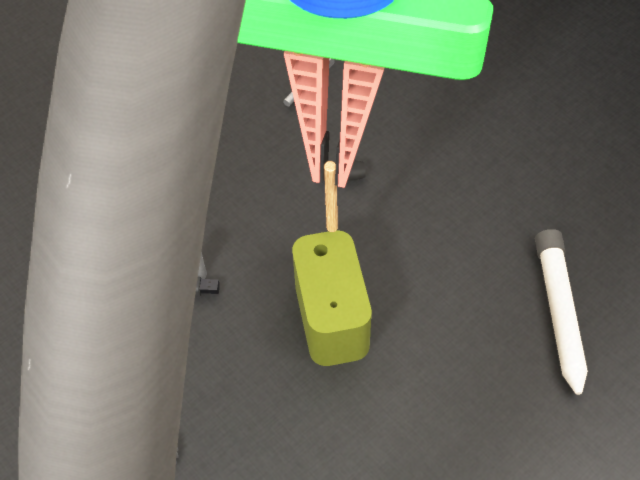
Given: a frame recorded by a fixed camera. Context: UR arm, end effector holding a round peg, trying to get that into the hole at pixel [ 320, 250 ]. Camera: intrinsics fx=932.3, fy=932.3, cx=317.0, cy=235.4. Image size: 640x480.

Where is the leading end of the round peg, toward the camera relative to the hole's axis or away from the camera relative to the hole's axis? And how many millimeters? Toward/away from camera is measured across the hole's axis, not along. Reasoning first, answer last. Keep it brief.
Lower end at (332, 227), hole at (320, 250)
Gap along the axis ≈ 6.9 mm
Pushed straight in, it lands at (332, 233)
Its miss has a component of 16.3 px away from the camera
Scale that way ≈ 1.33 px/mm
Offset = 16.3 / 1.33 = 12.3 mm
Answer: away, 12.3 mm
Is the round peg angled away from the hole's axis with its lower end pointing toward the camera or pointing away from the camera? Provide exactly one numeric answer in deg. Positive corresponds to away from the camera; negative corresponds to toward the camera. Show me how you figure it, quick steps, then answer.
If it were straight, the round peg would be seen about 34° from end-on
It's seen about 28° from end-on
Its rear end leans 34 - 28 = 6° toward the camera, so its lower end points away from the camera
Answer: +6
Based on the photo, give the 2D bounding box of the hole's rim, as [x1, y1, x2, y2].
[313, 244, 327, 256]
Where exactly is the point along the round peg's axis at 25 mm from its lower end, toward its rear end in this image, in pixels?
(331, 207)
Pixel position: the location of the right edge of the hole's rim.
(327, 250)
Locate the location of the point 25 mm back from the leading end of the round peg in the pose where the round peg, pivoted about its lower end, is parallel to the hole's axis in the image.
(331, 204)
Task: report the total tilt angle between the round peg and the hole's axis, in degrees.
5 degrees
